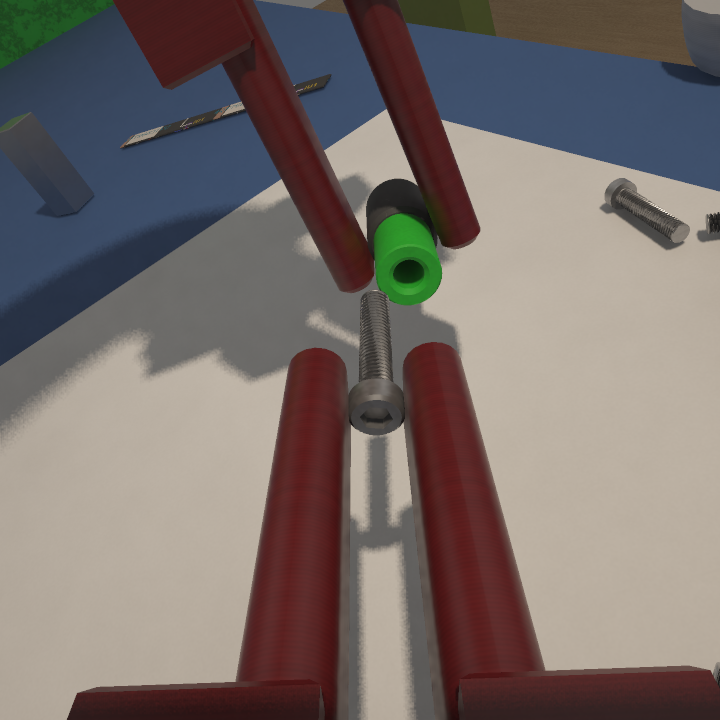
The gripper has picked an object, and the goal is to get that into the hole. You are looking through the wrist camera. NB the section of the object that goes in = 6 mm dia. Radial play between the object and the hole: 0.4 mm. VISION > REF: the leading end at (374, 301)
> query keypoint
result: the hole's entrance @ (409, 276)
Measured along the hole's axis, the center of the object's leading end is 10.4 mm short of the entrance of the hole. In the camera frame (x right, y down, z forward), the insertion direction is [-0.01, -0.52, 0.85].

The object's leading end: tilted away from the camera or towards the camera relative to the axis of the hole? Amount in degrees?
towards, 8.7°

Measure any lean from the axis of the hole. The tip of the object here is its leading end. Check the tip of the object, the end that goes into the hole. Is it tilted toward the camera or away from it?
Toward the camera

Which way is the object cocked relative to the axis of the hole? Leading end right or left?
right

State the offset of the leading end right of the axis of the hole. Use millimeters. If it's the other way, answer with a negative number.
-7.7
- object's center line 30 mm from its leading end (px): (376, 406)
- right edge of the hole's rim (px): (424, 274)
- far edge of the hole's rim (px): (410, 290)
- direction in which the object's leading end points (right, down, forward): [0.01, -0.65, 0.76]
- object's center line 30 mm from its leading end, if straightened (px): (379, 383)
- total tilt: 9.0°
